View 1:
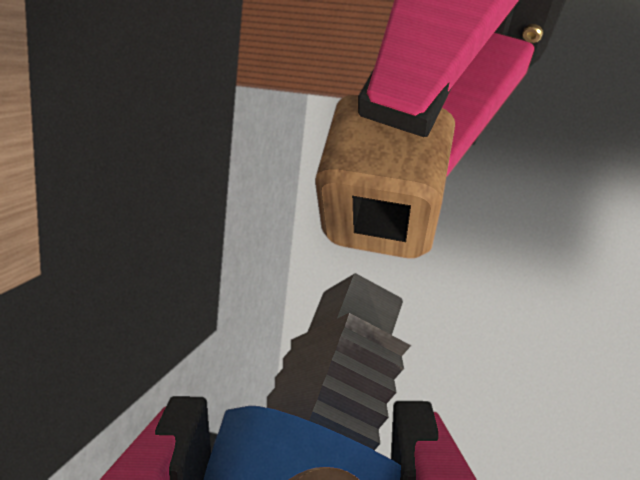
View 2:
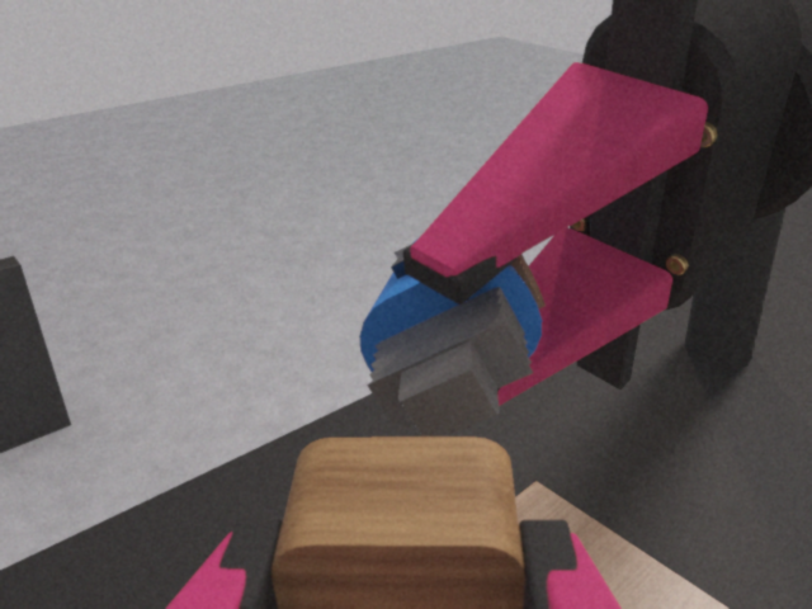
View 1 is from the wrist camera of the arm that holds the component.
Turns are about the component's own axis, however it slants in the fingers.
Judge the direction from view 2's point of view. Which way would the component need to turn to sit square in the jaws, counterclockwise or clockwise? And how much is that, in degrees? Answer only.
25° clockwise
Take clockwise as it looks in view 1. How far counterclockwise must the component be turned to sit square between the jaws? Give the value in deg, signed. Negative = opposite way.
25
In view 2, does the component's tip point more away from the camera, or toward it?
Toward
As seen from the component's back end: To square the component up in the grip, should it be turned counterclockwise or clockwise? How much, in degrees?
25° counterclockwise
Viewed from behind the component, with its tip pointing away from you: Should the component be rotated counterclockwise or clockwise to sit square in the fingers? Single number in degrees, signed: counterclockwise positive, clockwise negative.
25
